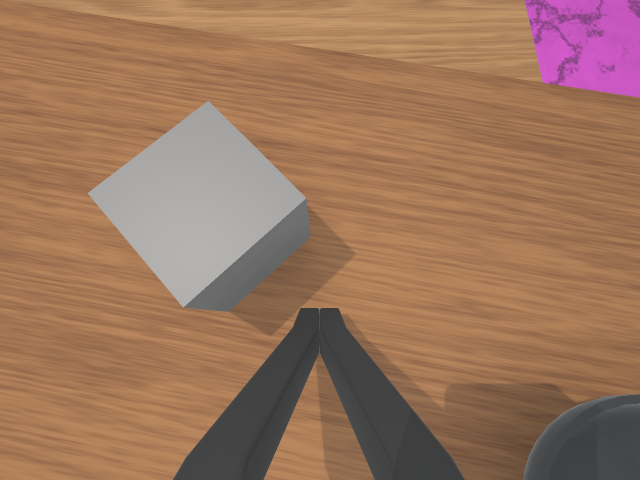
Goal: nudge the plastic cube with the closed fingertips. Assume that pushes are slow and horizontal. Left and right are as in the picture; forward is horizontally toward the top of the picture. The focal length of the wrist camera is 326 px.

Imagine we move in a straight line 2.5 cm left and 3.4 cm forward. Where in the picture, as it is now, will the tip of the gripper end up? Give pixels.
(267, 248)

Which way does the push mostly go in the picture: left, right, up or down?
up

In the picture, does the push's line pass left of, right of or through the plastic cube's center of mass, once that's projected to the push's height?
Right of it

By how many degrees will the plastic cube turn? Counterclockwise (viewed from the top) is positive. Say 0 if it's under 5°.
7

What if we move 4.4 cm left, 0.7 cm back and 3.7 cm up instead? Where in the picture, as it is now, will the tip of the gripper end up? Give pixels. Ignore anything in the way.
(188, 343)

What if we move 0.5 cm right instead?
(330, 320)

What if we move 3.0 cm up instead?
(318, 320)

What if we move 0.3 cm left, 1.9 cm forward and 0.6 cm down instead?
(313, 281)

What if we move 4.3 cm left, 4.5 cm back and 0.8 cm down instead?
(223, 425)
